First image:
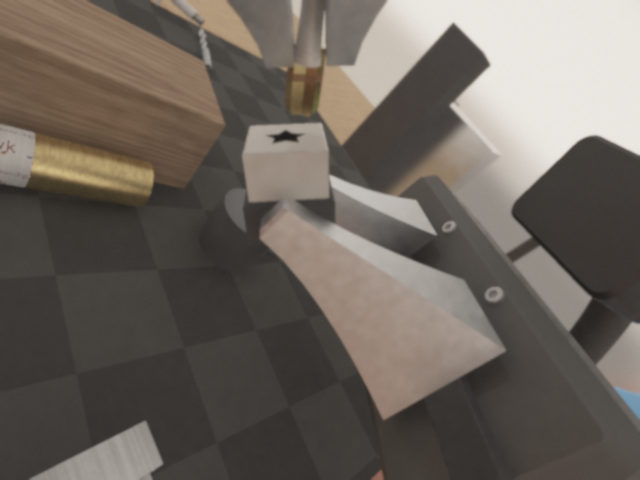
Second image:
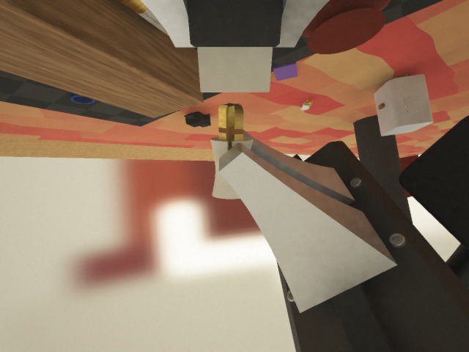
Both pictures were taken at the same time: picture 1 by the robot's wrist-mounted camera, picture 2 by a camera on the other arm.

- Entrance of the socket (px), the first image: (285, 136)
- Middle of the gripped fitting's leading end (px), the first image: (300, 112)
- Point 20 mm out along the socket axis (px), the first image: (278, 43)
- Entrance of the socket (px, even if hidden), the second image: (235, 83)
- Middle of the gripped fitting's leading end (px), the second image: (232, 104)
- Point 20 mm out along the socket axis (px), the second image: (235, 141)
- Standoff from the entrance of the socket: 5 mm
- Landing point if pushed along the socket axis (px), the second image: (232, 87)
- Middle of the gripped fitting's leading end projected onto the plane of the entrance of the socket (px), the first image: (301, 134)

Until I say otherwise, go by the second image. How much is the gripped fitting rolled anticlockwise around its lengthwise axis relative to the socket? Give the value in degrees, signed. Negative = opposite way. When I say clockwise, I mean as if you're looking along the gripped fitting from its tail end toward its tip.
-3

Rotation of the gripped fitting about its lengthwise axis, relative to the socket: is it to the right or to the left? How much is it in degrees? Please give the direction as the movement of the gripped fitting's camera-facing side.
3° right

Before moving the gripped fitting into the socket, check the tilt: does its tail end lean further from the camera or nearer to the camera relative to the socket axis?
Nearer

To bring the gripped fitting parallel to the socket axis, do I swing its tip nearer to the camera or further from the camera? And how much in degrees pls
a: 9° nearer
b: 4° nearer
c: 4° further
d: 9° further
a

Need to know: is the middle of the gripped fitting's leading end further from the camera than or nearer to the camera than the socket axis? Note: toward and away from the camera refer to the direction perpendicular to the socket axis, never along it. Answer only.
Nearer

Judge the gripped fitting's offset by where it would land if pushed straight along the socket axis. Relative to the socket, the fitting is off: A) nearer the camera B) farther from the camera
A

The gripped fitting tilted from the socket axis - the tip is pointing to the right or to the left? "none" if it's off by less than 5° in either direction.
none

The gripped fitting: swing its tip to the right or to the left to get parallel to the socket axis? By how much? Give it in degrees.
1° left
